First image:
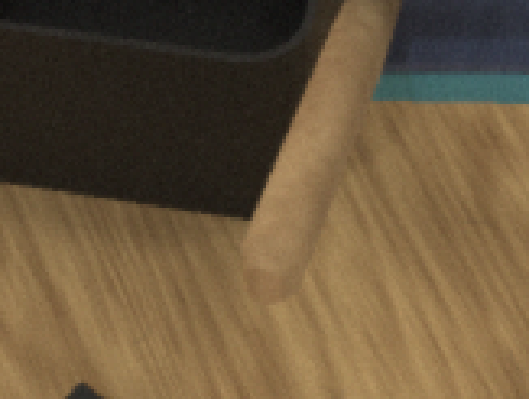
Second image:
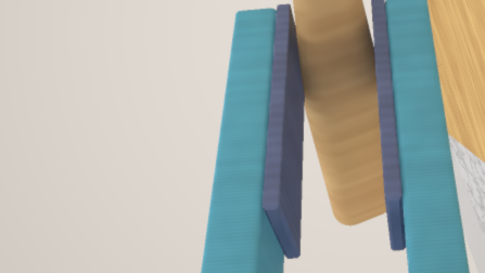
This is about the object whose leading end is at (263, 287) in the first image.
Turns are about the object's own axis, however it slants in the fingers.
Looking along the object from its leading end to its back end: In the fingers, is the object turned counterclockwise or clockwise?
clockwise
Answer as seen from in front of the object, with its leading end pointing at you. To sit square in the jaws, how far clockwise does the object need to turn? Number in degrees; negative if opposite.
-18.2
